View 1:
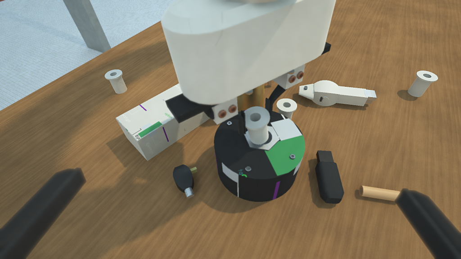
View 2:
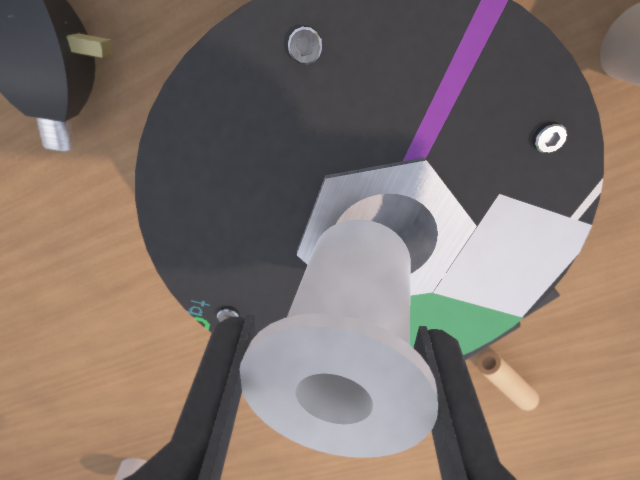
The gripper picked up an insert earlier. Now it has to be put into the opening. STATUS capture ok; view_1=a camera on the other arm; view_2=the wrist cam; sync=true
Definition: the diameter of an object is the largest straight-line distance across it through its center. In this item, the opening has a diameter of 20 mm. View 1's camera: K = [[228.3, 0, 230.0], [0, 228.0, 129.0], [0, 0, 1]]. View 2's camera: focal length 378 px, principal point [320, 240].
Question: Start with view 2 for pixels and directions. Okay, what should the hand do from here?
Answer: Tilt the insert's rear end 10.8° to the right and 4.0° away from the viewer, pivoting on its tip. Shift the insert 5 mm to the right. Then push it straight in.
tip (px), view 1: [259, 136]
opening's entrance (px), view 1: [261, 136]
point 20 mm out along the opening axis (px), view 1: [263, 121]
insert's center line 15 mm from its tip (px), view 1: [257, 126]
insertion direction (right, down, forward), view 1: [0.03, 0.67, 0.74]
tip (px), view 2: [360, 262]
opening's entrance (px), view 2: [384, 241]
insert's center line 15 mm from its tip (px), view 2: [349, 320]
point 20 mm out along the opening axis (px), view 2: [403, 318]
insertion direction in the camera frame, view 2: [0.01, -0.56, 0.83]
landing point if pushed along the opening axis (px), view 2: [358, 247]
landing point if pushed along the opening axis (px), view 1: [258, 139]
